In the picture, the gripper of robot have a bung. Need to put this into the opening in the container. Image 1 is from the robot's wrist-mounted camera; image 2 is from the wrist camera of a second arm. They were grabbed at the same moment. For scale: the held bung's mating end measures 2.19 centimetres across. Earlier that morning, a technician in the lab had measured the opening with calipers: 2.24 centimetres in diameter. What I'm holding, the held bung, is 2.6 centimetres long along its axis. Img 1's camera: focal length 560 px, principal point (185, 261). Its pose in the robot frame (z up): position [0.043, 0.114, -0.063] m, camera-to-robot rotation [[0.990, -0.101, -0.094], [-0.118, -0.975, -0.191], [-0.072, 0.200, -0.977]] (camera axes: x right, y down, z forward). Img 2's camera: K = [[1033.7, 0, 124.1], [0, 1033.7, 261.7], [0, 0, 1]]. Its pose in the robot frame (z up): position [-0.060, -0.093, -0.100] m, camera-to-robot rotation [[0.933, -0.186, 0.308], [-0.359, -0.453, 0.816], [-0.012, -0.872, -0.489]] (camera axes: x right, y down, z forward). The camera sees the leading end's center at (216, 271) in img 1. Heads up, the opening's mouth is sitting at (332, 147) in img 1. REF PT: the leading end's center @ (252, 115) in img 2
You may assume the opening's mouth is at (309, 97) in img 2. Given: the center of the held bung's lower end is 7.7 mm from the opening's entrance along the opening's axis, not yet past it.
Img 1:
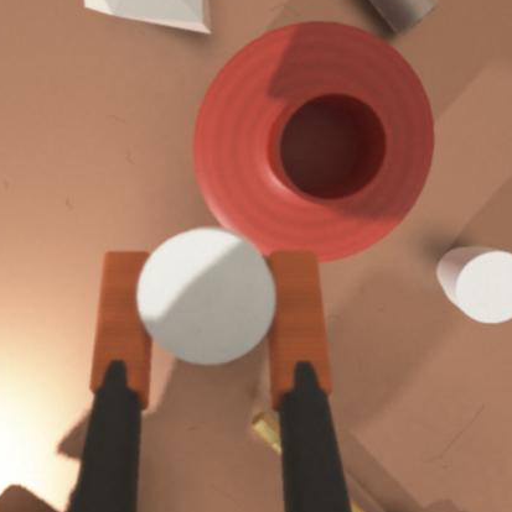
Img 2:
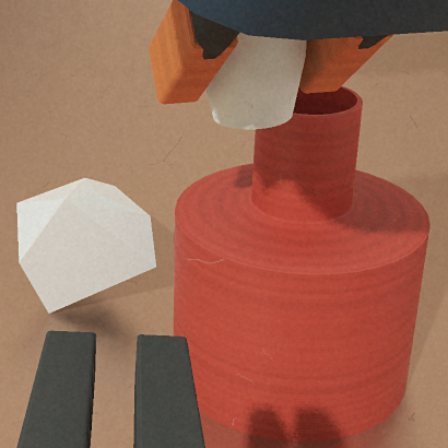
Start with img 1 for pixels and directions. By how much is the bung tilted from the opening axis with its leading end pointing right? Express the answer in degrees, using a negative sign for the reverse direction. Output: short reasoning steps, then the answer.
Leading end at (216, 271)
20 mm back along its center line: (208, 291)
If it were straight, that would be at (213, 296)
The difference has a component of 5.6 px left
At about 5.63 px/mm, that's 5.6 / 5.63 = 1.0 mm
Its back end leans asin(1.0 / 20) = 3° that way, so its leading end points right
Answer: 3
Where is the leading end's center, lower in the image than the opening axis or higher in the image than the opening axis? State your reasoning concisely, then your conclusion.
Leading end at (216, 271), opening at (332, 147)
Gap along the axis ≈ 7.7 mm
Pushed straight in, it lands at (216, 264)
Its miss has a component of 117.3 px down in the image
Scale that way ≈ 4.53 px/mm
Offset = 117.3 / 4.53 = 25.9 mm
Answer: Lower
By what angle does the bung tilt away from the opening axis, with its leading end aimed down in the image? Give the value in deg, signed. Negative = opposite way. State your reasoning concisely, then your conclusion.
Leading end at (216, 271)
20 mm back along its center line: (208, 291)
If it were straight, that would be at (213, 296)
The difference has a component of 4.7 px up in the image
At about 5.44 px/mm, that's 4.7 / 5.44 = 0.9 mm
Its back end leans asin(0.9 / 20) = 3° that way, so its leading end points down in the image
Answer: 3
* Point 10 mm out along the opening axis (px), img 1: (342, 147)
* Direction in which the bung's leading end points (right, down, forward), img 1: [0.12, -0.16, 0.98]
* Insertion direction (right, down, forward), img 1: [0.07, -0.20, 0.98]
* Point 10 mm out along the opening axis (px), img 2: (312, 57)
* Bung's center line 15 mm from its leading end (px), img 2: (251, 45)
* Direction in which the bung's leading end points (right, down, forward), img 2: [0.07, 0.88, 0.46]
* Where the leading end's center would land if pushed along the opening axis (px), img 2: (250, 149)
